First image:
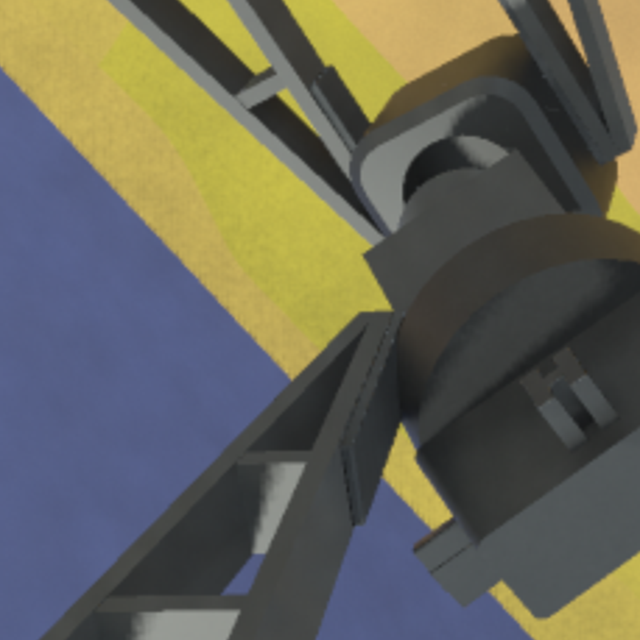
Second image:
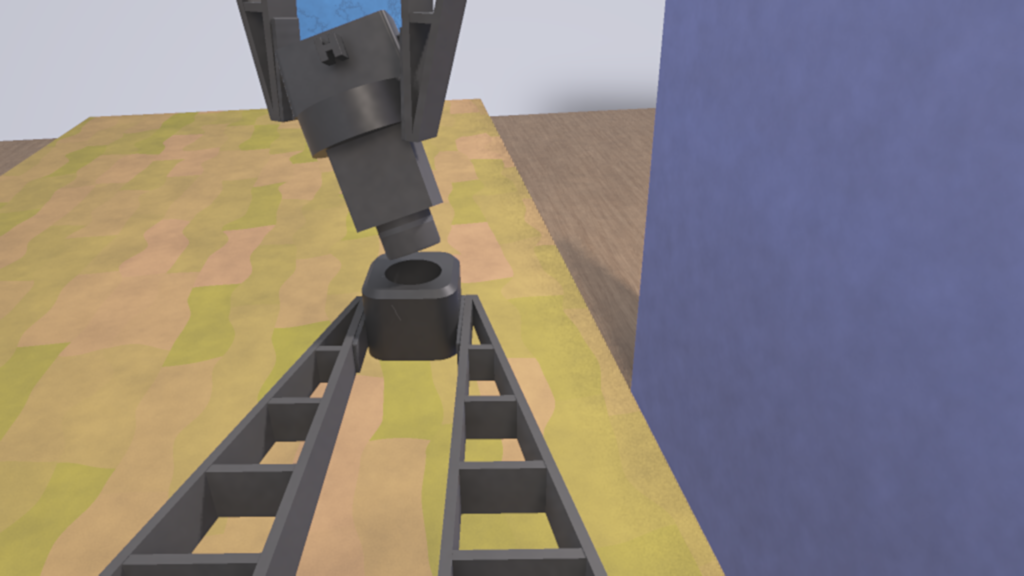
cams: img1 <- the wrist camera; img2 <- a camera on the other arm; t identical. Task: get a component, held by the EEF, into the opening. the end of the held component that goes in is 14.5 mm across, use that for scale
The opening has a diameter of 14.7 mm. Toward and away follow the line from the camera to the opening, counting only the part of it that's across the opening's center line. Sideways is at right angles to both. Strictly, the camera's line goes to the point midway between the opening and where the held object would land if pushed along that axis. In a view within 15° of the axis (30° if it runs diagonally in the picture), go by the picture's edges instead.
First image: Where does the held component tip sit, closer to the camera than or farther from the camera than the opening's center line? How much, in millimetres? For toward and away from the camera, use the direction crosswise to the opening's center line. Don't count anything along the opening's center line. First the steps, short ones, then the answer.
The first image: tip at (459, 224), opening at (466, 196)
The second image: tip at (415, 251), opening at (413, 271)
Let g be the gap along the axis, d the offset away from the first image's camera, and s the offset to the right in the first image
s ≈ 0.7 mm
In the first image it looks 3.2 mm out along the axis: 0.38 g + 0.93 d = 3.2
In the second image it looks 5.2 mm out along the axis: 0.89 g + 0.19 d + 0.4 s = 5.2
Solving: g = 5.3 mm, d = 1.3 mm
Answer: 1.3 mm farther
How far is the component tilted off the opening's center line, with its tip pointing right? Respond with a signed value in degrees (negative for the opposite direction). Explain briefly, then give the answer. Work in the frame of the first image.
Tip at (459, 224)
50 mm back along its center line: (614, 457)
If it were straight, that would be at (362, 423)
The difference has a component of 243.8 px right
At about 11.11 px/mm, that's 243.8 / 11.11 = 21.9 mm
Its tail end leans asin(21.9 / 50) = 26° that way, so its tip points left
Answer: -26
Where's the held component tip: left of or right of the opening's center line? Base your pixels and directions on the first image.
right
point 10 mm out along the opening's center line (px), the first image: (451, 227)
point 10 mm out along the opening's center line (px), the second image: (410, 236)
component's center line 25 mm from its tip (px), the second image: (380, 157)
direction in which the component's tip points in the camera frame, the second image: [0.33, 0.93, 0.15]
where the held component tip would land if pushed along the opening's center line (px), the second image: (416, 269)
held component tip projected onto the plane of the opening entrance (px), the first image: (467, 208)
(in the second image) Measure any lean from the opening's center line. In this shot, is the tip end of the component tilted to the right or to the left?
It's tilted to the right.
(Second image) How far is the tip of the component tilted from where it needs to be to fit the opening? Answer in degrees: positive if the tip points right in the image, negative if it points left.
+16°
